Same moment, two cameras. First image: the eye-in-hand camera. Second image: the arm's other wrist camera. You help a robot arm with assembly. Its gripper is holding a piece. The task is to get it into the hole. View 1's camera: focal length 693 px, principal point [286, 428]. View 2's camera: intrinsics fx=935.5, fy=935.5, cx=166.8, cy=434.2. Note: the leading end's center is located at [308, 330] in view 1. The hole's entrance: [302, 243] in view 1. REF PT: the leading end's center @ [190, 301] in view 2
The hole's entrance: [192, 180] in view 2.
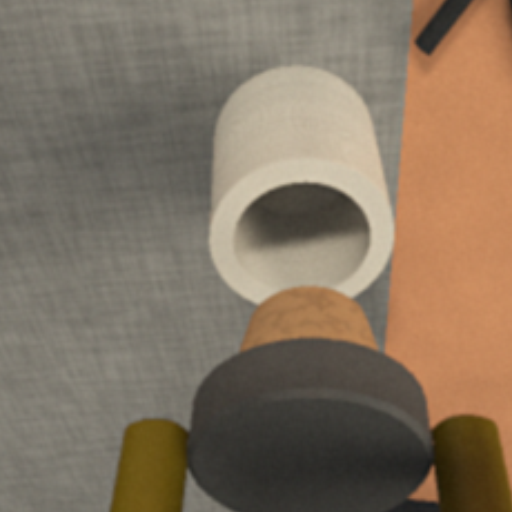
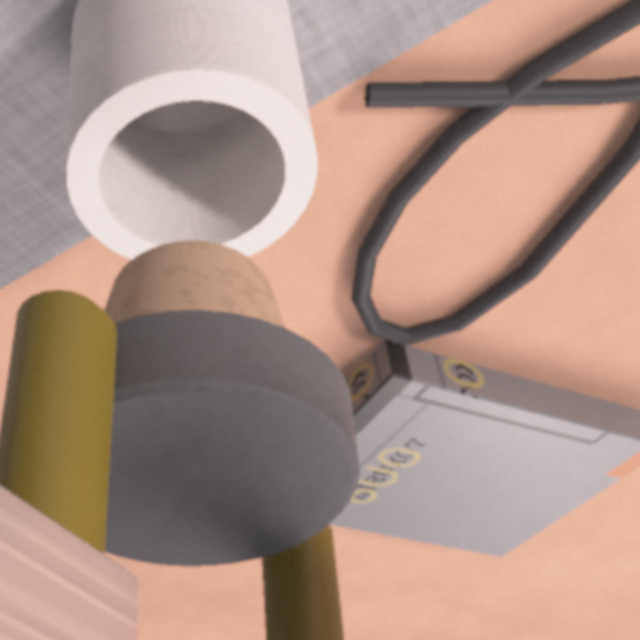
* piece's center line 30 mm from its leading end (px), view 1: [309, 460]
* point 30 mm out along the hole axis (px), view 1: [310, 344]
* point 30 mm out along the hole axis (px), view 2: [203, 324]
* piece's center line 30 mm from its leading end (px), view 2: [192, 475]
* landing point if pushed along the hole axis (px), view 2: [183, 184]
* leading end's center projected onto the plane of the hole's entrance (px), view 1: [301, 249]
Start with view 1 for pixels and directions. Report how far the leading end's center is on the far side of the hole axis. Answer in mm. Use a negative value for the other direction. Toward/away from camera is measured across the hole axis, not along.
+2
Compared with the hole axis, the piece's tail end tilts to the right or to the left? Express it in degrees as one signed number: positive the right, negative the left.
-3
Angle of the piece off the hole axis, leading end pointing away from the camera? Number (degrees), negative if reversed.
-1
